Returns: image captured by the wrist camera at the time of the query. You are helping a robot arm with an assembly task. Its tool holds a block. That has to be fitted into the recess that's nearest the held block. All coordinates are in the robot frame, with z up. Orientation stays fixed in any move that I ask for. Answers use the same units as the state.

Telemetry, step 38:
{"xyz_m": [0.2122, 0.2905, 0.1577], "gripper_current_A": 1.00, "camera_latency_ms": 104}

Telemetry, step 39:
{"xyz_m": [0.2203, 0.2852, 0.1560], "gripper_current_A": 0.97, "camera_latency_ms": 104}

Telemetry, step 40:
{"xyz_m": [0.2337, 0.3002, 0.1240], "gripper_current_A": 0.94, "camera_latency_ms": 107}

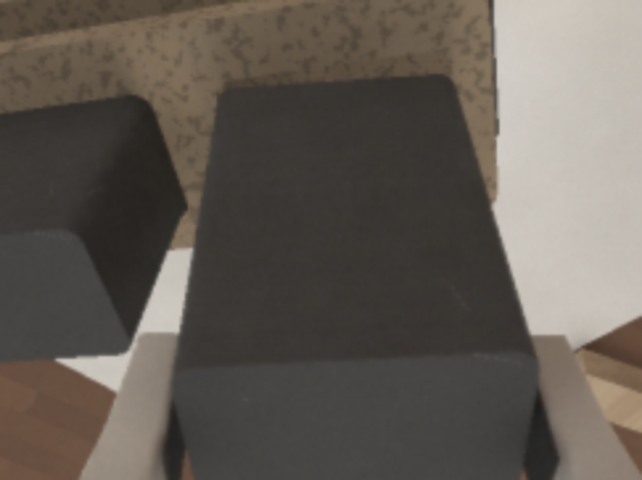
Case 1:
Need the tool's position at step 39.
[0.2203, 0.2852, 0.1560]
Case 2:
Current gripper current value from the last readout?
0.94 A
